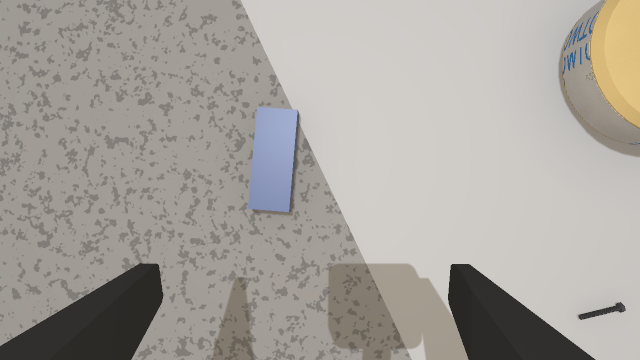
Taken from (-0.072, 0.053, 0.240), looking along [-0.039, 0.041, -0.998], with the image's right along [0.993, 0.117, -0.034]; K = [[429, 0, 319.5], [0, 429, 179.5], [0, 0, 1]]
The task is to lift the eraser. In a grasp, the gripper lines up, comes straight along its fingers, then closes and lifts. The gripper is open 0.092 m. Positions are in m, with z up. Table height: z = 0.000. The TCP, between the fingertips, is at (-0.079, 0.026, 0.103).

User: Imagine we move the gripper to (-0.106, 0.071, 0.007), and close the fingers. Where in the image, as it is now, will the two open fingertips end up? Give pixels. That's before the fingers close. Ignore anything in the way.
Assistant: (193, 159) and (360, 158)

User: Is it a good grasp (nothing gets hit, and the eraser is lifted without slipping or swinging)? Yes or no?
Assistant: Yes
